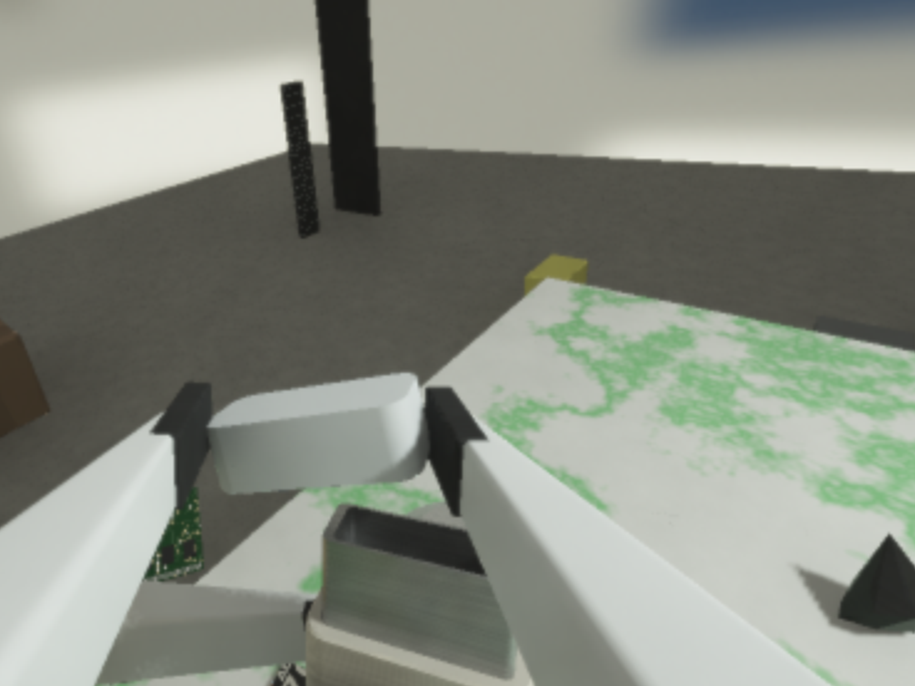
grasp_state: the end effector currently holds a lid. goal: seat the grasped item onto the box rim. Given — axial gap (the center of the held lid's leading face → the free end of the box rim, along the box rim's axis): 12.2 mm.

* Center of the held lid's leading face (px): (325, 465)
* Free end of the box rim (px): (420, 539)
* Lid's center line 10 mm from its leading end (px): (314, 421)
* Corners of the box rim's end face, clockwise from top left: (340, 501), (521, 540), (523, 588), (319, 538)
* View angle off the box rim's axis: 56°
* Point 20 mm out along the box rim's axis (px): (424, 449)
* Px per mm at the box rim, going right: 5.0
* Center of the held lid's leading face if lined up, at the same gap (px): (423, 485)
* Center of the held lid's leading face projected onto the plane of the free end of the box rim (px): (324, 516)
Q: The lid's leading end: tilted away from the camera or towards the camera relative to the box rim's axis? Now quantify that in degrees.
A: 4° towards
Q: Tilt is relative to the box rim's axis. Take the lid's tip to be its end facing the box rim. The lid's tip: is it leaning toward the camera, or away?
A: toward
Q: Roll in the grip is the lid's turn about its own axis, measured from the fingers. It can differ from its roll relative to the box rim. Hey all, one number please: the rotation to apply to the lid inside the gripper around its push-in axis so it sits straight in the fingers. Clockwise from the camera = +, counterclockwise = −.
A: -19°
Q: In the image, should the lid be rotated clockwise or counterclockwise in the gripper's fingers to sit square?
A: counterclockwise
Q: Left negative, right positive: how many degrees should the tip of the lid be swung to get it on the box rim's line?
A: -15°
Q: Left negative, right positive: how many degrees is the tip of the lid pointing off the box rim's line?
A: 15°
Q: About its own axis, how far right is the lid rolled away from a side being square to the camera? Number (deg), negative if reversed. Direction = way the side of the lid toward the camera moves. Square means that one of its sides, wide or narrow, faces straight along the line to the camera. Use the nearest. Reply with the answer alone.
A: -24
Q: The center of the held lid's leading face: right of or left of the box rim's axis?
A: Left
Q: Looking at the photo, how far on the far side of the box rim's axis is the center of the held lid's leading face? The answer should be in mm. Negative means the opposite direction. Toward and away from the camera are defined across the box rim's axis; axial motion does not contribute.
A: 5
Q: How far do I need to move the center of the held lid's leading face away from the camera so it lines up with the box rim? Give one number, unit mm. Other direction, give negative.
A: -5
